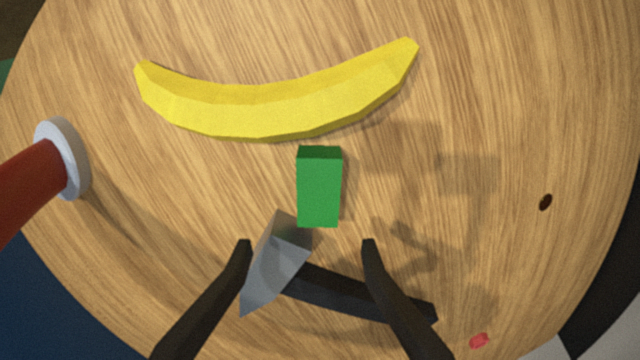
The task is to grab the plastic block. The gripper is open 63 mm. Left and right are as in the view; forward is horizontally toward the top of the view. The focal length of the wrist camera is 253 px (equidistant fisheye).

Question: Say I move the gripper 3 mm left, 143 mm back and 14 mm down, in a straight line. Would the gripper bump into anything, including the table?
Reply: No.
